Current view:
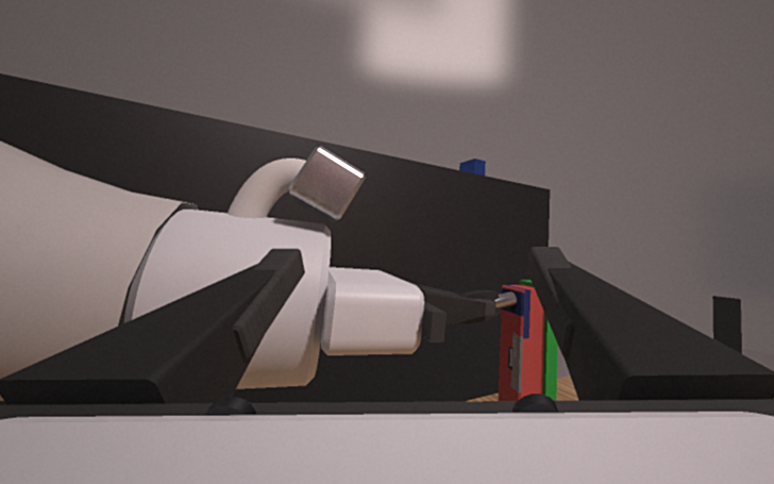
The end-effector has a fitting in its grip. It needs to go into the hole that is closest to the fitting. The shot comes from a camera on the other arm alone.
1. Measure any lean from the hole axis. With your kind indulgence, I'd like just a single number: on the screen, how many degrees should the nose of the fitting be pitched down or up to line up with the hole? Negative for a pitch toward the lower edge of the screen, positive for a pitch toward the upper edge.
-9.8°
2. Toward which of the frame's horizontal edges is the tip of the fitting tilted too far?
Toward the top edge
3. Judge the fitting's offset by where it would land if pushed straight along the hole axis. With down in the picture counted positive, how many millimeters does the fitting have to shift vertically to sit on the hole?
3 mm
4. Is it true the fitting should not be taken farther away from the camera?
No
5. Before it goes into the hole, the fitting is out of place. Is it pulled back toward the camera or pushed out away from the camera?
Pulled back
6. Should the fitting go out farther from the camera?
Yes
